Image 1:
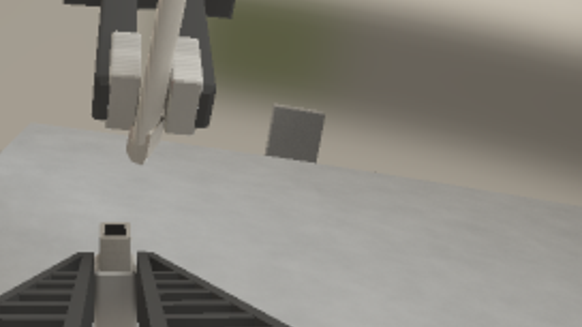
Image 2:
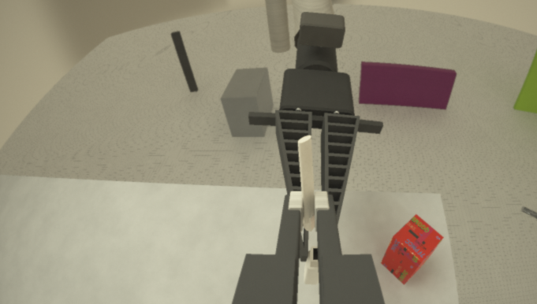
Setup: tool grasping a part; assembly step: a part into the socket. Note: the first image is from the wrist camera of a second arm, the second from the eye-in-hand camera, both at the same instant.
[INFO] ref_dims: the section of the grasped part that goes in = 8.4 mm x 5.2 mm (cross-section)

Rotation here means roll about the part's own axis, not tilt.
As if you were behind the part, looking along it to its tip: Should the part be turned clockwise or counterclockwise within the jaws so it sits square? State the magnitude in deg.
counterclockwise, 25.1 degrees
